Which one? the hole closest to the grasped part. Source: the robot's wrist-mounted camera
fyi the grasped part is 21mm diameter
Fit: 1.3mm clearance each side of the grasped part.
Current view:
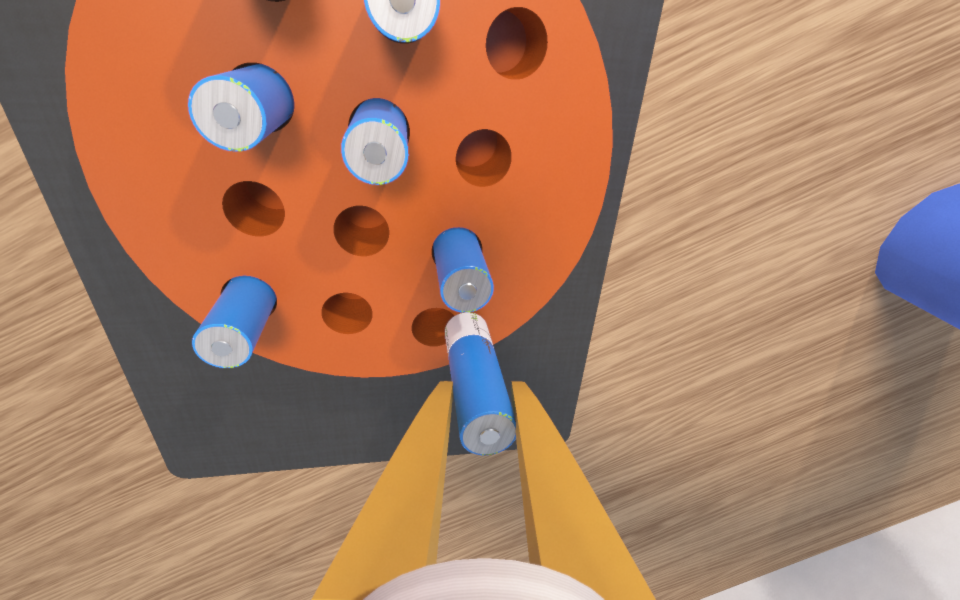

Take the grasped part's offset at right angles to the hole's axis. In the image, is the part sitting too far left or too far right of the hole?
Right
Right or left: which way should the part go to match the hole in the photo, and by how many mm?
Left, 15 mm
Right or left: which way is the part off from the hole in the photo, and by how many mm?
Right, 15 mm
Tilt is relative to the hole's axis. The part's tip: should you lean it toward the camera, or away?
toward
